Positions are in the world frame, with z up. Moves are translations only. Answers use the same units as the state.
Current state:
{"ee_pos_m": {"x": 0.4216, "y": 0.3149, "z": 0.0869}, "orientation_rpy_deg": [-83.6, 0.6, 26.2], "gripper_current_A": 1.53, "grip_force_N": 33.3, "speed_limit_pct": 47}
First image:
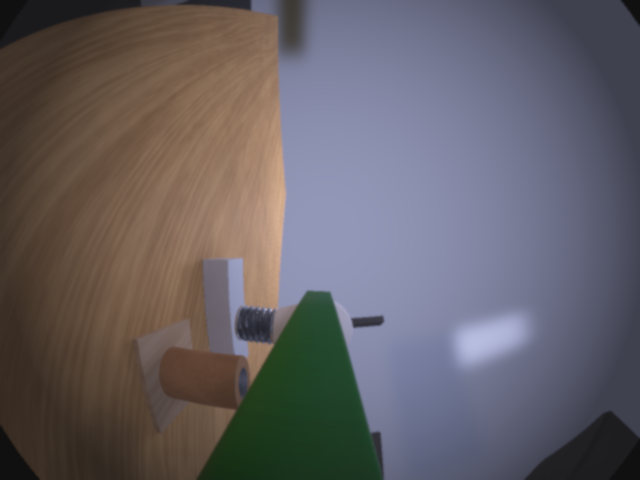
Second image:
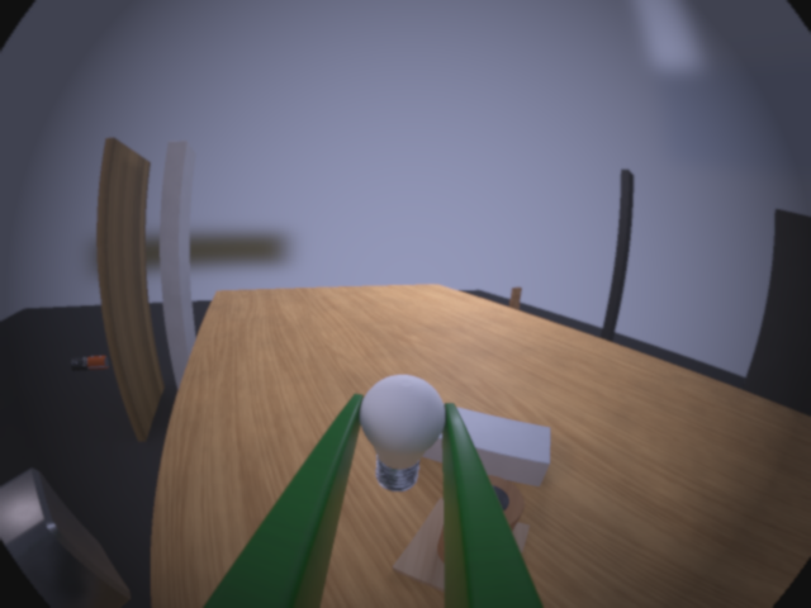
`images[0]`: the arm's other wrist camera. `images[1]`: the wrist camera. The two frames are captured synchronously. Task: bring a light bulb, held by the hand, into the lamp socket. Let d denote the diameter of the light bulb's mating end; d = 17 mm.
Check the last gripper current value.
1.53 A
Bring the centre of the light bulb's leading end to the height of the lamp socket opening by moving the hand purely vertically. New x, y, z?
{"x": 0.4216, "y": 0.3149, "z": 0.0817}
